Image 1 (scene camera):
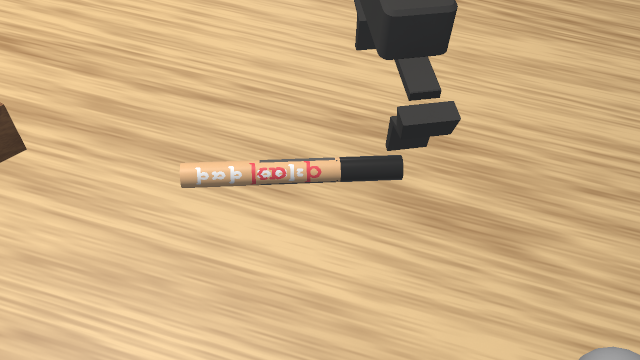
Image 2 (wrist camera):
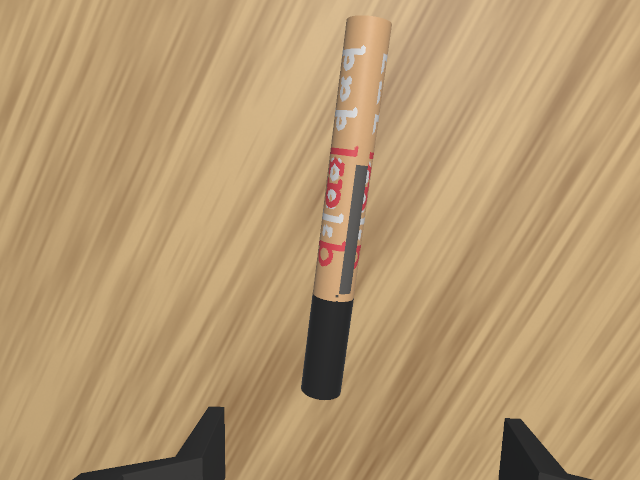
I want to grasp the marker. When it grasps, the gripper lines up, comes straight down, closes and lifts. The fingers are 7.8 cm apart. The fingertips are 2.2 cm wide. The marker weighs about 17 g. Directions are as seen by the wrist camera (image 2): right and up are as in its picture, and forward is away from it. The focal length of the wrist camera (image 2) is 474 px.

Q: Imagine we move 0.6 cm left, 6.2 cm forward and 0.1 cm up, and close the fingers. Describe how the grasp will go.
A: It's held firmly, and lifts cleanly.

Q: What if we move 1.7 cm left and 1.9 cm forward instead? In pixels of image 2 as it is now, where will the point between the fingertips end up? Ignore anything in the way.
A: (303, 423)

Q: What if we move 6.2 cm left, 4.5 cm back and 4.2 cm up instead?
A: (52, 329)

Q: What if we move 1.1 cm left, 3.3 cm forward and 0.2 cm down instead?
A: (322, 413)

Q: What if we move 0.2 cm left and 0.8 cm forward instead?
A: (352, 436)

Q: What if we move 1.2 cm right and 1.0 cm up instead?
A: (405, 413)

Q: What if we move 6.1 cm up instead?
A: (361, 233)

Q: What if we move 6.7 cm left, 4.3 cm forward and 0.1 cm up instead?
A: (171, 395)

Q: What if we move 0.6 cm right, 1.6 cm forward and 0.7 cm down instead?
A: (375, 449)
